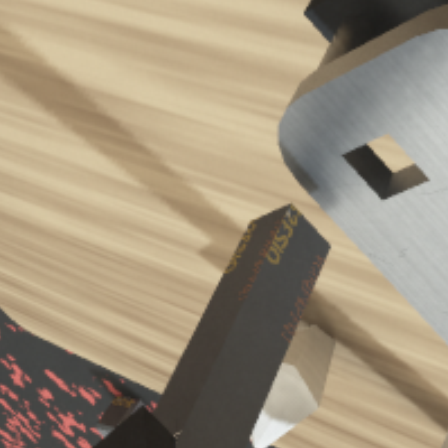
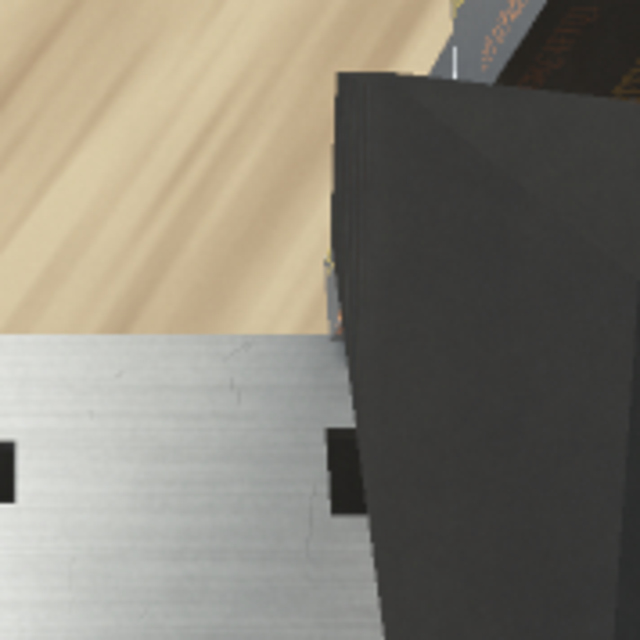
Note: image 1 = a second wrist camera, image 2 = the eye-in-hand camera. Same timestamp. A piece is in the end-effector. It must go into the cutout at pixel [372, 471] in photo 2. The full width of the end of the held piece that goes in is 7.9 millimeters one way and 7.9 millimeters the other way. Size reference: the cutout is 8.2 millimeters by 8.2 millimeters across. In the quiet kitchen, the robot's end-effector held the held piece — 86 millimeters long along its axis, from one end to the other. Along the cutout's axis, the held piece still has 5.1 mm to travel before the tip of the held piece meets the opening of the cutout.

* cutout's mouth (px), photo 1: (385, 167)
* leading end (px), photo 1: (290, 232)
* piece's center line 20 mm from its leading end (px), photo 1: (232, 356)
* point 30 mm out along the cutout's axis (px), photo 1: (307, 359)
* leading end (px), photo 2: (368, 299)
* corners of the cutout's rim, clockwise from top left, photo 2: (325, 427), (412, 427), (420, 516), (330, 516)
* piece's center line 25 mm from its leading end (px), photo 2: (424, 217)
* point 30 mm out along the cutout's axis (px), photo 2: (442, 400)
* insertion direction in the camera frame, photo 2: [0.00, 0.37, 0.93]
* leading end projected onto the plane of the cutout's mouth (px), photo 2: (359, 314)
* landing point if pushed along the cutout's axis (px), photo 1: (303, 205)

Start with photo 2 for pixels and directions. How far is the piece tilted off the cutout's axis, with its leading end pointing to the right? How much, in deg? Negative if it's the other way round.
0

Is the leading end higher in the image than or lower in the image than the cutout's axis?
higher

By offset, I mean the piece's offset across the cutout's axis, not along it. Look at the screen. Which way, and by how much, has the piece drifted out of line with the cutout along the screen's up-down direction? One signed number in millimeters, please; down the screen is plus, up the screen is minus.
-15.1 mm

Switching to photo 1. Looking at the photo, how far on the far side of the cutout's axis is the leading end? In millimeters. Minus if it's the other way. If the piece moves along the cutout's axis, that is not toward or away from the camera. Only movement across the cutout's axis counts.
13.0

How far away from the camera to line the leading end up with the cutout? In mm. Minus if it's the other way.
-13.0
